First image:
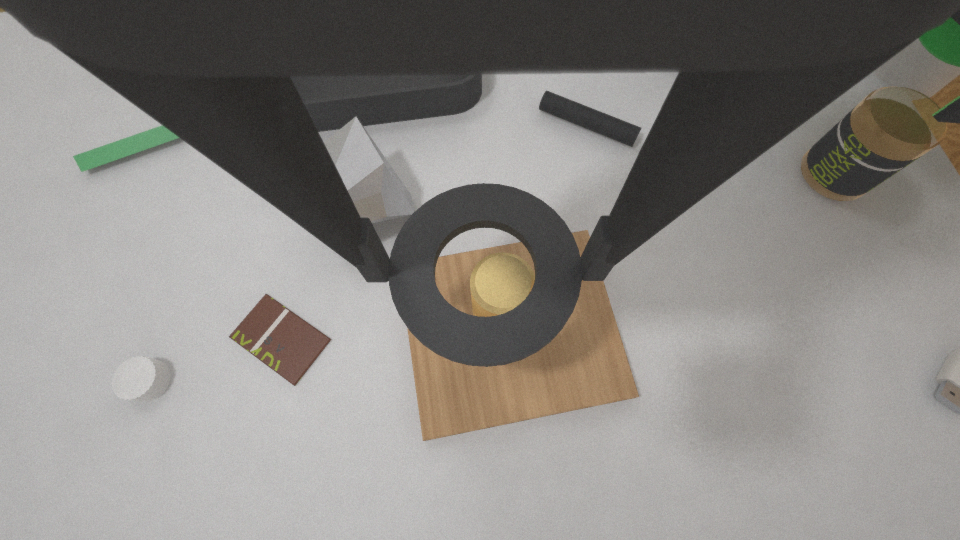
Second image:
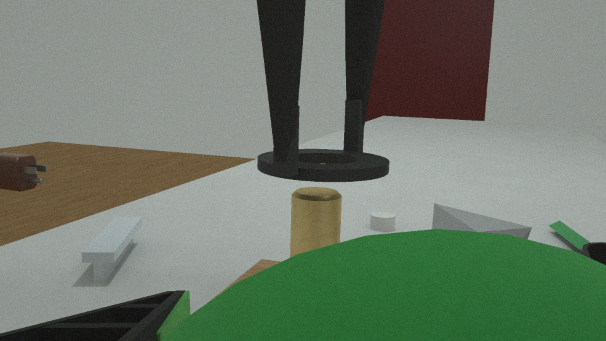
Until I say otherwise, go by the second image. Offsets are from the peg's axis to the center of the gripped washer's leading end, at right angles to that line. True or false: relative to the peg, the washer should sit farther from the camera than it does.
False
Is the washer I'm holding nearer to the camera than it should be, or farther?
It's farther than it should be.
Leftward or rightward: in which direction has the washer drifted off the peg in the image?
Rightward
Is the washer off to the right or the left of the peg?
It's off to the right.
